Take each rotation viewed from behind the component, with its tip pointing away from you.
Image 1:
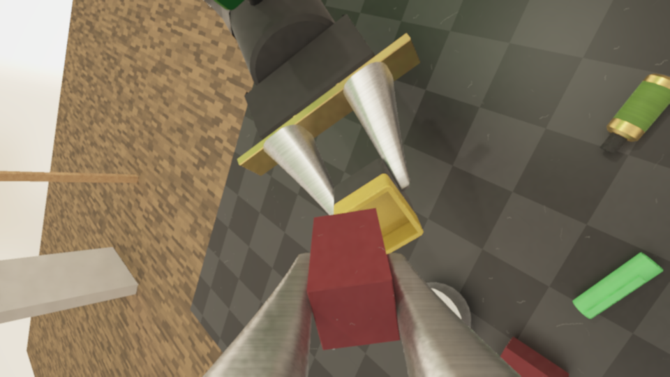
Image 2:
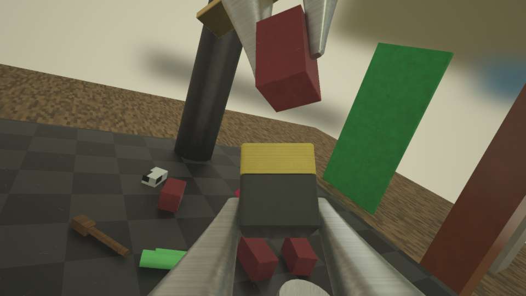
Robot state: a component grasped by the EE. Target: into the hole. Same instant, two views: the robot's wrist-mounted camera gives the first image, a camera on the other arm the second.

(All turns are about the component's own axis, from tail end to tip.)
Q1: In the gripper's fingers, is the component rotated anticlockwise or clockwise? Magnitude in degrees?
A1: 10° anticlockwise
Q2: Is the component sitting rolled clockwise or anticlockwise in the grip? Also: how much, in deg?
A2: 10° anticlockwise
